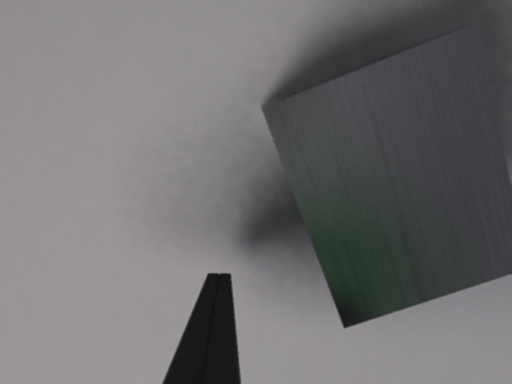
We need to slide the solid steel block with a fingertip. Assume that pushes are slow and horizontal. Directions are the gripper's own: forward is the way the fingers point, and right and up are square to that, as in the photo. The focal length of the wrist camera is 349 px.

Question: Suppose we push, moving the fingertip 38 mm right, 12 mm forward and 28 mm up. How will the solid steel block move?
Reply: It slides along with almost no turn.

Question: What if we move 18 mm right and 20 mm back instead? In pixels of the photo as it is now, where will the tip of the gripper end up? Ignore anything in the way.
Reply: [279, 345]
